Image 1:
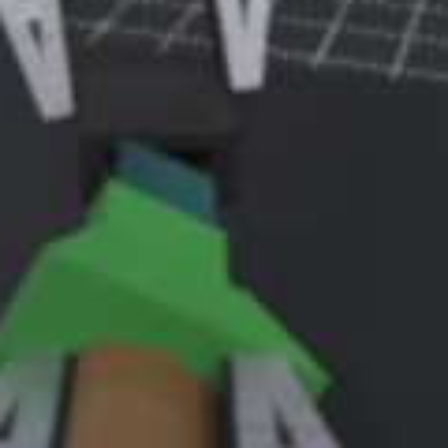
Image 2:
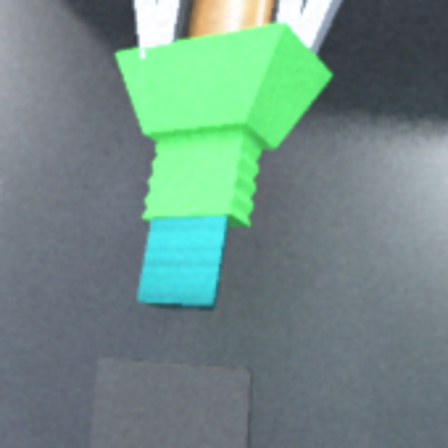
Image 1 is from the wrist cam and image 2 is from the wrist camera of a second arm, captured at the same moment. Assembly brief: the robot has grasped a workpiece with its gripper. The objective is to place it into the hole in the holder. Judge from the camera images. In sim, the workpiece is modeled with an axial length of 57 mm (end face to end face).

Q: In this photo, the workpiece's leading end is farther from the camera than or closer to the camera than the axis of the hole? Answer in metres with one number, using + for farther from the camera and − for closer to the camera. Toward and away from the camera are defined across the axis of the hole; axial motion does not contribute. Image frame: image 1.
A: -0.0026
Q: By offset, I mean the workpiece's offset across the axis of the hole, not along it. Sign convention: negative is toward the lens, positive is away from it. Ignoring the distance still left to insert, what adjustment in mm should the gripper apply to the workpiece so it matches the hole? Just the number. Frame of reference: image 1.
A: 2.6
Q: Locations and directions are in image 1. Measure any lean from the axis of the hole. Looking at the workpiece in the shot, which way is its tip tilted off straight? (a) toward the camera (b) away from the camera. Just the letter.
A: a
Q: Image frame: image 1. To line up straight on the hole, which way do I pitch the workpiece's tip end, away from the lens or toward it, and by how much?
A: Away from the lens, 7°
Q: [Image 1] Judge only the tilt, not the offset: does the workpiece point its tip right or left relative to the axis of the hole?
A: Right
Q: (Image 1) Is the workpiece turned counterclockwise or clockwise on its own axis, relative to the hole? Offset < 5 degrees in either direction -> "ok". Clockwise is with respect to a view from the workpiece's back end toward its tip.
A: Clockwise
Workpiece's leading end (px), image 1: (160, 168)
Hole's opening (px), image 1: (158, 168)
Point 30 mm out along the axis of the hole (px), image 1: (176, 301)
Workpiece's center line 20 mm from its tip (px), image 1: (154, 283)
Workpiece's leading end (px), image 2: (181, 306)
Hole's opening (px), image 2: (178, 363)
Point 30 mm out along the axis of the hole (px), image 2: (195, 122)
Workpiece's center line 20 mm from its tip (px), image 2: (207, 151)
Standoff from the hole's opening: 0.0066 m
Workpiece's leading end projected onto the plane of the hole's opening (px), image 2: (177, 363)
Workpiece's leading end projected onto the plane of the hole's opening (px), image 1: (157, 145)
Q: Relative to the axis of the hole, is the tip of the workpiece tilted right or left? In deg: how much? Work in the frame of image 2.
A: 6 degrees left
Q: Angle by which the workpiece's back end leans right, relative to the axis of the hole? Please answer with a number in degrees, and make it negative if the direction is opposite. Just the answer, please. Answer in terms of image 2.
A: 6
